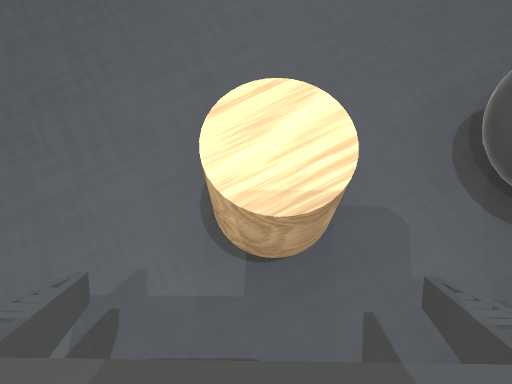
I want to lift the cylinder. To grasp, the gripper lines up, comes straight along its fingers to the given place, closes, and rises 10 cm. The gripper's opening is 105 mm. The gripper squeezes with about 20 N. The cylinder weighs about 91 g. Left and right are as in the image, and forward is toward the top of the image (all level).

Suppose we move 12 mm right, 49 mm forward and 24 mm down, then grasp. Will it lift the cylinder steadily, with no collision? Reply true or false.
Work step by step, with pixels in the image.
Open fingertips: [159, 179] and [410, 182]
Their height above the table: 32 mm
Way in: clear.
The fingers overlap it by 32 mm from their tips.
Width at the pads: 58 mm
Once gripped, the pads press on it about 5° from head-on.
Weight: about 91 g
Center of mass: [275, 174]
The pads can hold that.
Answer: true

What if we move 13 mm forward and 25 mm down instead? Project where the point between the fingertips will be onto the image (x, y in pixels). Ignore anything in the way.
[255, 266]

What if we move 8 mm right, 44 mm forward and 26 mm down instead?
[275, 194]

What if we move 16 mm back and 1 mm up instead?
[255, 341]

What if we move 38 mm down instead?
[255, 307]

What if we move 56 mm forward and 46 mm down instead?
[255, 187]
